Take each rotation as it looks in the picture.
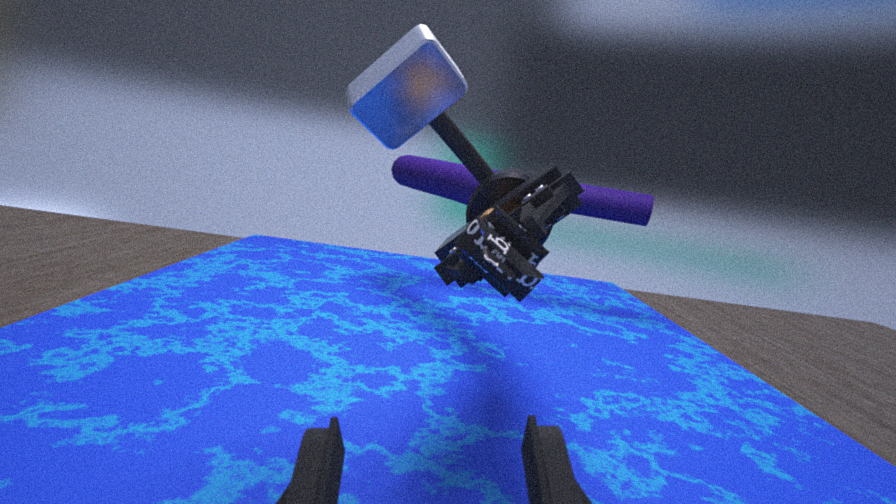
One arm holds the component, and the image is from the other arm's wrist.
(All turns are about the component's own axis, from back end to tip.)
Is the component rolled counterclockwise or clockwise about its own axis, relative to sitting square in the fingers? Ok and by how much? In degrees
counterclockwise, 12°
